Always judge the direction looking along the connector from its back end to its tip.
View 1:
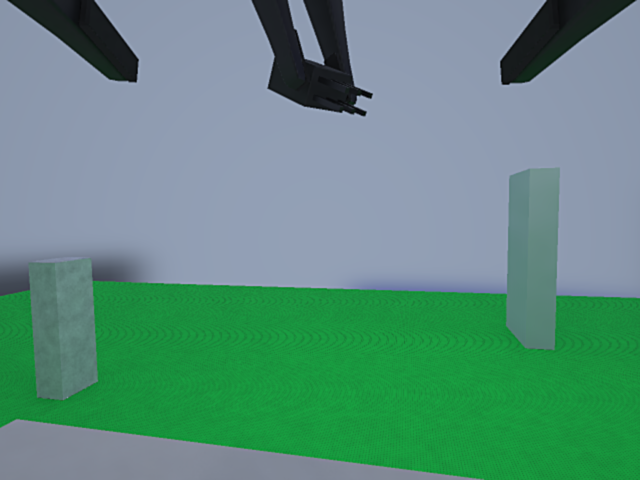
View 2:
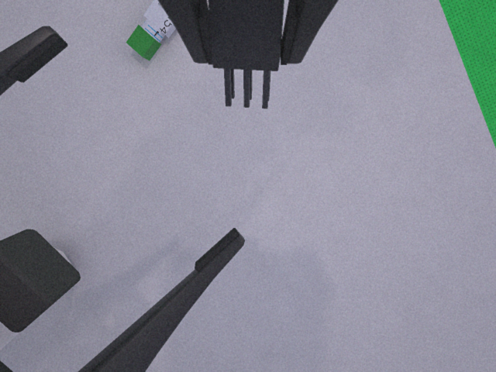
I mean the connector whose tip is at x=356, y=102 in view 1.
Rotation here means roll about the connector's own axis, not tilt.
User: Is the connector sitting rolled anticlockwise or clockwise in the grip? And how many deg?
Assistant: clockwise, 7°
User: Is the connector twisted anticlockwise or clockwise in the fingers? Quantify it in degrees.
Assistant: clockwise, 7°
